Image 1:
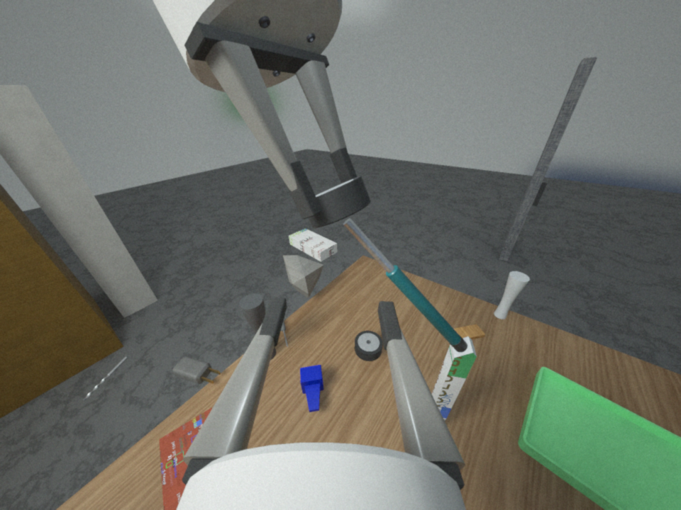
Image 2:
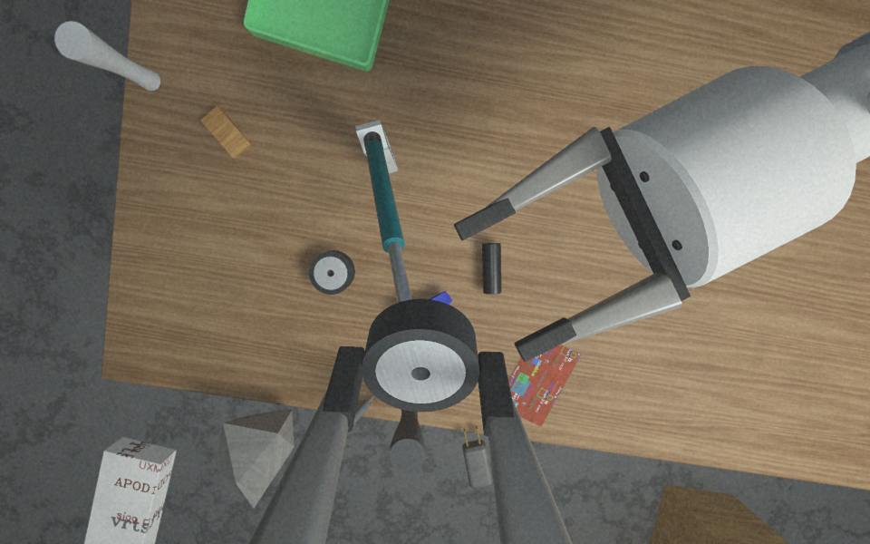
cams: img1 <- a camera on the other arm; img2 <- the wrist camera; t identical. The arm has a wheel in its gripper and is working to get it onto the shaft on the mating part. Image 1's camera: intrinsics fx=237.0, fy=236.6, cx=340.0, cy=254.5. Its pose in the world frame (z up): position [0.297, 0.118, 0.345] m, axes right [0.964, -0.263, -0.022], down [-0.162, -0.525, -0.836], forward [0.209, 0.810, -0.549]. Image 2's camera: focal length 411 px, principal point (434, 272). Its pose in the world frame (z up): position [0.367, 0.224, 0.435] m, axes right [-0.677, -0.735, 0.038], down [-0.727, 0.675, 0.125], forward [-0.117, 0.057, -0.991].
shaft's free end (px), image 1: (346, 221)
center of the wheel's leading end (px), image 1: (341, 214)
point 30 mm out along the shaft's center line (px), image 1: (314, 186)
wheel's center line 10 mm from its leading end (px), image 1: (335, 199)
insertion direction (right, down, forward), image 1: [0.67, 0.69, 0.28]
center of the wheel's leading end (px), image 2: (422, 340)
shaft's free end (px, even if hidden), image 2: (411, 331)
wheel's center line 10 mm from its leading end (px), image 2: (421, 359)
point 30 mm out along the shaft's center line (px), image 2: (425, 403)
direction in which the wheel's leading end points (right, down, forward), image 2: [0.00, -0.55, 0.84]
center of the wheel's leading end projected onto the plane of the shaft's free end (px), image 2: (419, 326)
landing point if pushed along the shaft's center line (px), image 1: (348, 221)
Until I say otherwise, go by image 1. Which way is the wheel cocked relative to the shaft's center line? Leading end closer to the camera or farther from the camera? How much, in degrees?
1 degree closer
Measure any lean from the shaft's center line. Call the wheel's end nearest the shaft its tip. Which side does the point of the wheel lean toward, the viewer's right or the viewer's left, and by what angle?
The viewer's left, 19°
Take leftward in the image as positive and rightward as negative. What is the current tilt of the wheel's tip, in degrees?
19°
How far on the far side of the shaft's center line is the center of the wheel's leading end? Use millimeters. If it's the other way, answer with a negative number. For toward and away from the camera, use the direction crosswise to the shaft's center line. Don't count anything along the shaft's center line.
-4.3
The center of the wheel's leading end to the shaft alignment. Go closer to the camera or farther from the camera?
farther
